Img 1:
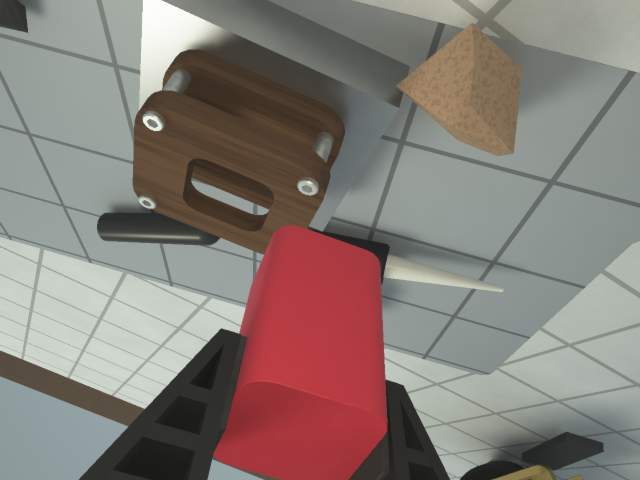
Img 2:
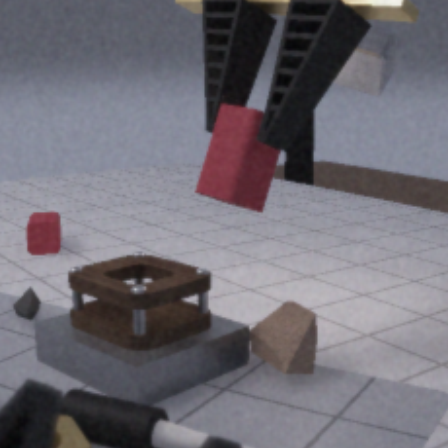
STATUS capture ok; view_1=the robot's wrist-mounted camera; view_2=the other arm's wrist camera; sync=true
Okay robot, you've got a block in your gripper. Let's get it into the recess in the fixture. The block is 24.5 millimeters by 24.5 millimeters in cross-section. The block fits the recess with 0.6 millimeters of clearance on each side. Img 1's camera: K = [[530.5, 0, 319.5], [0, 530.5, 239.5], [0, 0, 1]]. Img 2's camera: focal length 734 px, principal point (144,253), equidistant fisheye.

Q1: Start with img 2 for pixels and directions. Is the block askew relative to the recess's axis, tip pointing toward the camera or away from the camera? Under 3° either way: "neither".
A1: Toward
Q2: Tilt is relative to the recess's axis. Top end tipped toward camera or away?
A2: away
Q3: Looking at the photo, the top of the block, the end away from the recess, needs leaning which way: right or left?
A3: left
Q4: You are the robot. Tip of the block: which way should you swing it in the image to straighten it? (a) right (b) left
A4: a
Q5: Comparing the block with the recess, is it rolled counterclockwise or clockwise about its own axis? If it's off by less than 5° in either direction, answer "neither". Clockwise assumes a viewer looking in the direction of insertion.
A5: neither
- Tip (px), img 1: (313,279)
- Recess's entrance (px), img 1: (226,197)
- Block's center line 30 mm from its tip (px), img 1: (301,389)
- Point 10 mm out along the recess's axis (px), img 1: (214,223)
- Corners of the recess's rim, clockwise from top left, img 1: (189,152), (278,190), (258,235), (181,204)
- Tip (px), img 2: (228,202)
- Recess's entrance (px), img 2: (138,273)
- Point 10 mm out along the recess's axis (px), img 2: (138,251)
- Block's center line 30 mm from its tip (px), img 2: (248,136)
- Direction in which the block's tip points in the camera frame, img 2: [-0.29, 0.96, 0.05]
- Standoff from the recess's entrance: 31 mm
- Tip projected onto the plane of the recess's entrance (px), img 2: (228,272)
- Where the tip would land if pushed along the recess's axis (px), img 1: (345,176)
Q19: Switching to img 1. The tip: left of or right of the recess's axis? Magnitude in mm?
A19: Right, 28 mm
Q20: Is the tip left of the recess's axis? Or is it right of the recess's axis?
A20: Right
